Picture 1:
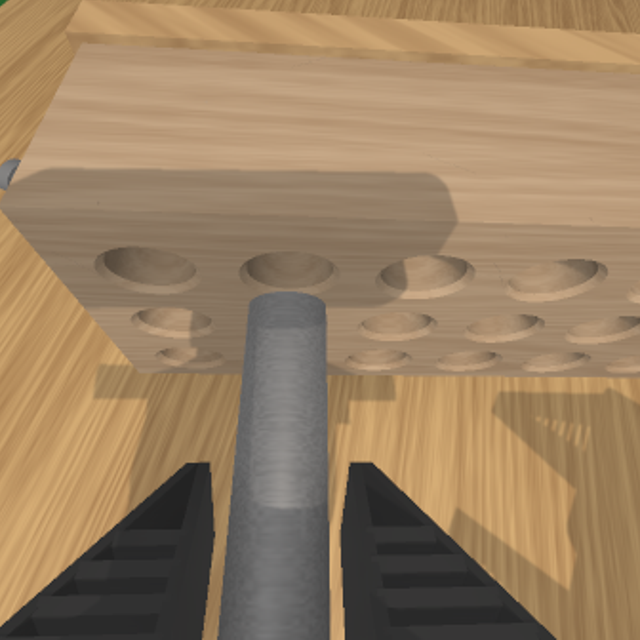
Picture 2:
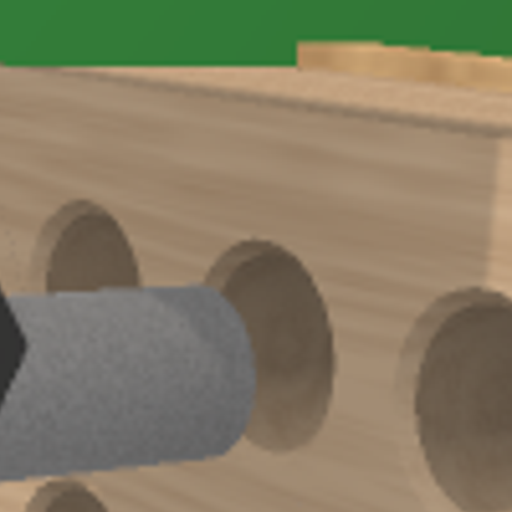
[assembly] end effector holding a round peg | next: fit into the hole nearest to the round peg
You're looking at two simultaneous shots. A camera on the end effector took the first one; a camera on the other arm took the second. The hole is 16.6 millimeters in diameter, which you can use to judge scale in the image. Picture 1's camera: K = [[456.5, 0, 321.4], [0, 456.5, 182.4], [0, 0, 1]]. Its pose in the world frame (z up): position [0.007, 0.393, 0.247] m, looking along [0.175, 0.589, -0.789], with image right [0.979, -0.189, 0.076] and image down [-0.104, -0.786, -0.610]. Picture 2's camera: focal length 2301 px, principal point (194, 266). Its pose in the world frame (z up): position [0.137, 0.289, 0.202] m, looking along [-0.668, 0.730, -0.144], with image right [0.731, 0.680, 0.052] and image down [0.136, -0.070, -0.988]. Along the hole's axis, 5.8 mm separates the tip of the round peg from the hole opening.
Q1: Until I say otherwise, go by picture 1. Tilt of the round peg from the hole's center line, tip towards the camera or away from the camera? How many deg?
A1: 0°
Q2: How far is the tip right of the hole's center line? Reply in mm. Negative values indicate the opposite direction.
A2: 0
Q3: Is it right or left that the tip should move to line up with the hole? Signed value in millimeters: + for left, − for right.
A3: 0
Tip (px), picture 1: (287, 307)
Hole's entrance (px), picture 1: (289, 275)
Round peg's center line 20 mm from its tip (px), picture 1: (282, 429)
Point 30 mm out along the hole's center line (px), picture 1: (283, 459)
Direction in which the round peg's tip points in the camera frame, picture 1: [-0.01, -0.79, 0.61]
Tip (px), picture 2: (201, 371)
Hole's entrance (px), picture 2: (259, 354)
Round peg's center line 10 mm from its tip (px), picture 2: (99, 380)
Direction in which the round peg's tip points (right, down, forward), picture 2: [0.80, -0.04, 0.60]
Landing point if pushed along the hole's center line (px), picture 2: (257, 366)
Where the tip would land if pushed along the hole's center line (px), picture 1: (288, 278)
